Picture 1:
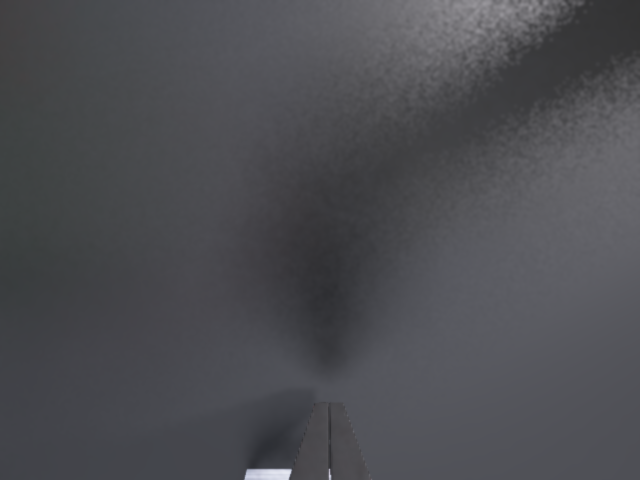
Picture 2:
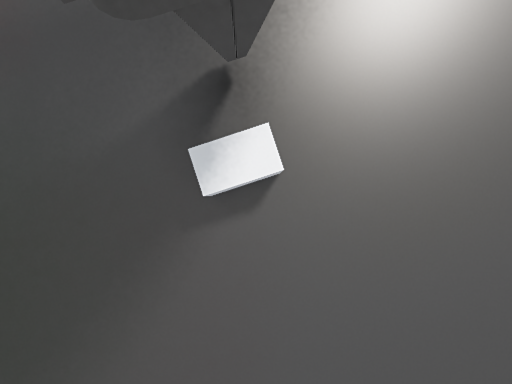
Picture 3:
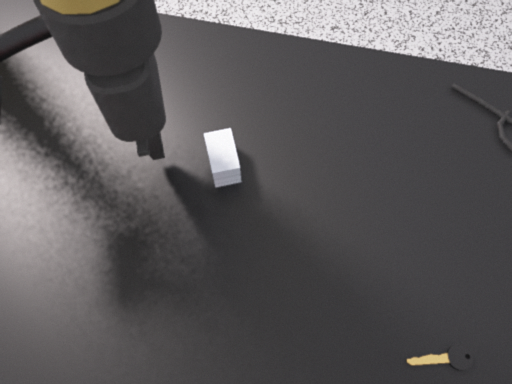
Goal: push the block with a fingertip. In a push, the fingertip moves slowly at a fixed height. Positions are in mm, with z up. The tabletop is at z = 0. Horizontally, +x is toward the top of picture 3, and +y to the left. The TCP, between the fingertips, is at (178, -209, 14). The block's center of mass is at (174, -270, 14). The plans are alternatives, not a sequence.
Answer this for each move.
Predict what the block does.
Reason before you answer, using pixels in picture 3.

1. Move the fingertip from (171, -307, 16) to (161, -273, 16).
Center of mass: (222, 158)
Path: (262, 159) to (225, 170)
Looking along the push, its line passes 14 mm left of the center of mass.
Pushing on the left turns it clockwise.
Answer: It slides, and turns clockwise by about 35° (seen from above).

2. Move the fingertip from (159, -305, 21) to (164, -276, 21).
Center of mass: (222, 158)
Path: (259, 168) to (228, 163)
Looking along the push, its line passes 9 mm left of the center of mass.
Pushing on the left turns it clockwise.
Answer: It slides, and turns clockwise by about 20° (seen from above).

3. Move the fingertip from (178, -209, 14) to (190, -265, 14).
Center of mass: (222, 158)
Path: (158, 155) to (217, 143)
Looking along the push, its line passes 17 mm left of the center of mass.
Pushing on the left turns it clockwise.
Answer: It slides, and turns clockwise by about 30° (seen from above).
